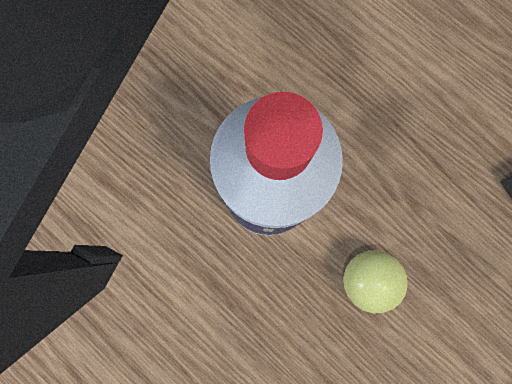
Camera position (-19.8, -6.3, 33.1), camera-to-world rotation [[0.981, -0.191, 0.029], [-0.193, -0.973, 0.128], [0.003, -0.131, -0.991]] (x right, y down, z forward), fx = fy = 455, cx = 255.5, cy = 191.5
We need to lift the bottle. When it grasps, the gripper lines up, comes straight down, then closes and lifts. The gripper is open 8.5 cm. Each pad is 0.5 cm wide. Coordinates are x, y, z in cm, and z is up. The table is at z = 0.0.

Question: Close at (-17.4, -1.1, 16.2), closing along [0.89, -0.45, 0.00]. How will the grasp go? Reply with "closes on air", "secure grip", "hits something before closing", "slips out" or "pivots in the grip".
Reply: slips out
